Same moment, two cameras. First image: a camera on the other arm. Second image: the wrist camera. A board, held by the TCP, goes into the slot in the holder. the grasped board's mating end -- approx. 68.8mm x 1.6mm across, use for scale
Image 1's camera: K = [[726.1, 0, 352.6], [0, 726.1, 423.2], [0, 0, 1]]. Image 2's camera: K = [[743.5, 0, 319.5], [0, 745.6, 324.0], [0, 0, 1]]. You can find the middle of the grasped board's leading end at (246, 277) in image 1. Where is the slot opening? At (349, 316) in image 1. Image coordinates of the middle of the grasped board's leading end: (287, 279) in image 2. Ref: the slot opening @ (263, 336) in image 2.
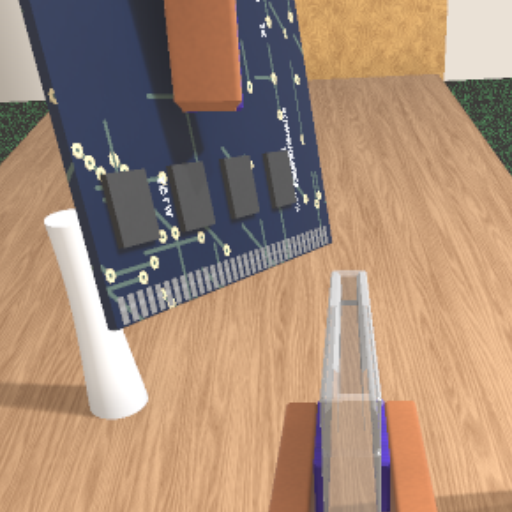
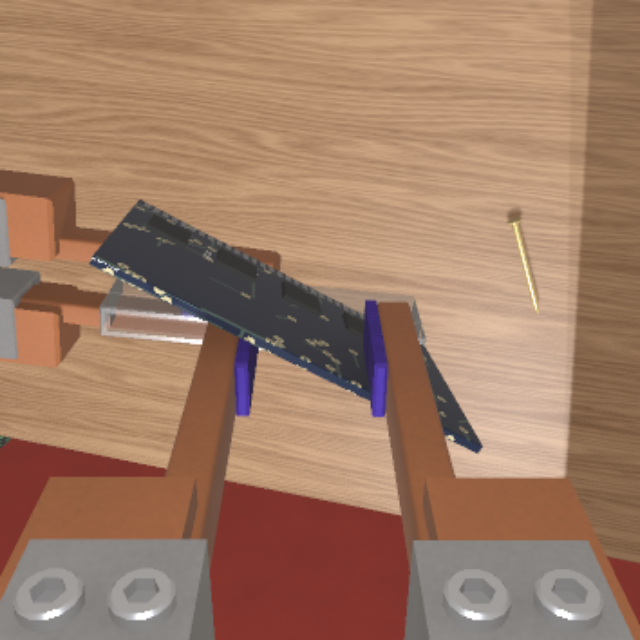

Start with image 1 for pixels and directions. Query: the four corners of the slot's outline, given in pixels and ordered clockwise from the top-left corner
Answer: (340, 272), (356, 272), (363, 391), (337, 391)

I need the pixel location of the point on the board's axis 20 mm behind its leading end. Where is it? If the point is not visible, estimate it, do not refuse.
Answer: (221, 154)

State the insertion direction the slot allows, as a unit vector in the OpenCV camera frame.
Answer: [0.01, 0.92, 0.40]

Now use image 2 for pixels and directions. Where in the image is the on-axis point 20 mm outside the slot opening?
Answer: (257, 382)

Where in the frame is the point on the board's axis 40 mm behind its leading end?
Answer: (297, 348)

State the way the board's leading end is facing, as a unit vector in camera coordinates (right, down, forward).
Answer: [-0.08, -0.34, 0.94]

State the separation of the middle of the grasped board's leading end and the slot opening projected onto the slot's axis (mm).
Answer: 6.1 mm

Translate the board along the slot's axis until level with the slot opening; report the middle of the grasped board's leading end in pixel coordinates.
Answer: (288, 268)

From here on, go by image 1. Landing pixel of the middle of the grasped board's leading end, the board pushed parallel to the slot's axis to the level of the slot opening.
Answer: (248, 312)

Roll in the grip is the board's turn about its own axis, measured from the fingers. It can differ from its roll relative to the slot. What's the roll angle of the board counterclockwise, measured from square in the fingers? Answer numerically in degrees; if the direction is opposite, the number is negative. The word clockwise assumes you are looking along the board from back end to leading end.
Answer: -28.8

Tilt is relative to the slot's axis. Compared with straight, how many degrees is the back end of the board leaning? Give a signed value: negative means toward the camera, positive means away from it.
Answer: +3.8°

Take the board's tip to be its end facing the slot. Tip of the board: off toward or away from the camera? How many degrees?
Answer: Toward, 3.8°

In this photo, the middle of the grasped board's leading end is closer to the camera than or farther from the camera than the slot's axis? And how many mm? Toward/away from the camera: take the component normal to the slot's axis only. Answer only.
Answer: farther, 5.4 mm

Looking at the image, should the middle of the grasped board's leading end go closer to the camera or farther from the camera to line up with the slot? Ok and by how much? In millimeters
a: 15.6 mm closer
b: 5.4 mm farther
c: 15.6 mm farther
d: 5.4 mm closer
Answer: d

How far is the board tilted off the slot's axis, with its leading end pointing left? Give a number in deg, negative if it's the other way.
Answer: -7.4

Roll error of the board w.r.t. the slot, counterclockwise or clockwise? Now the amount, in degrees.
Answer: clockwise, 23.2°

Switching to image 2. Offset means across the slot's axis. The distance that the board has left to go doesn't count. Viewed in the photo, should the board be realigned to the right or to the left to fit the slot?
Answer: Left

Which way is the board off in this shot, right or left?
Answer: It's off to the right.
